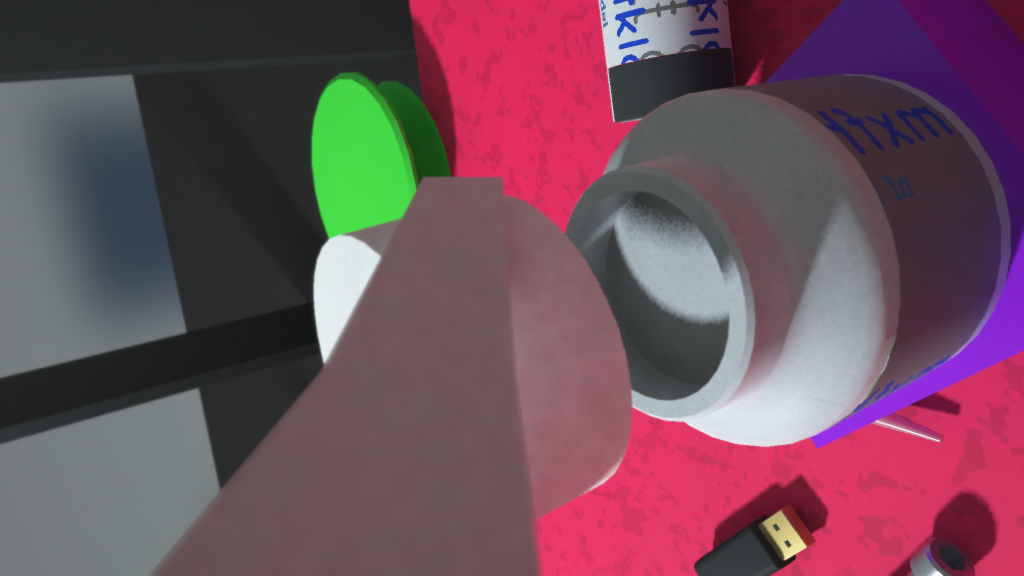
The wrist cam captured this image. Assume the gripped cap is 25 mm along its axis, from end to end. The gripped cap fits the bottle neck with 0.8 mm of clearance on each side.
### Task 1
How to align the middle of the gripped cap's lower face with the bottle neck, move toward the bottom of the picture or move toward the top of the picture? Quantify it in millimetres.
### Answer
1.4 mm up

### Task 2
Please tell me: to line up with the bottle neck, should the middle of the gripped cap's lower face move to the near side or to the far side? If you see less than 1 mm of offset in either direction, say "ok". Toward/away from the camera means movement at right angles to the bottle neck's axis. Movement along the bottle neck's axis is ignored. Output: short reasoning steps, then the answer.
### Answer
Leading end at (527, 343), bottle neck at (642, 297)
Gap along the axis ≈ 19.1 mm
Pushed straight on, it lands at (614, 315)
Its miss has a component of 31.9 px to the far side
Scale that way ≈ 3.98 px/mm
Offset = 31.9 / 3.98 = 8.0 mm
So: Near side

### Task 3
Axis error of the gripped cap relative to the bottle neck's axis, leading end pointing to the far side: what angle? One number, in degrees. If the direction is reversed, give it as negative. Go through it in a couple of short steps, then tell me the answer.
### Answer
Leading end at (527, 343)
10 mm back along its center line: (475, 364)
If it were straight, that would be at (475, 360)
The difference has a component of 2.3 px to the far side
At about 3.3 px/mm, that's 2.3 / 3.3 = 0.7 mm
Its back end leans asin(0.7 / 10) = 4° that way, so its leading end points to the near side
So: -4

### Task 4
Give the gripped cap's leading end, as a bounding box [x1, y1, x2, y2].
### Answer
[447, 193, 633, 487]

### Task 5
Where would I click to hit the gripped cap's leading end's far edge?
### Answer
(464, 362)

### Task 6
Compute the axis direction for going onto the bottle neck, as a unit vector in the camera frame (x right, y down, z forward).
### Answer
[0.80, -0.22, 0.56]

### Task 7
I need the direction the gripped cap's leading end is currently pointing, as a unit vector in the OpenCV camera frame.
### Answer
[0.81, -0.29, 0.51]

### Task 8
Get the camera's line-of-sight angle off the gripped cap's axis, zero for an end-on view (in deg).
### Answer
60

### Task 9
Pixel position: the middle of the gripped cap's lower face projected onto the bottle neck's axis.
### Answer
(553, 325)
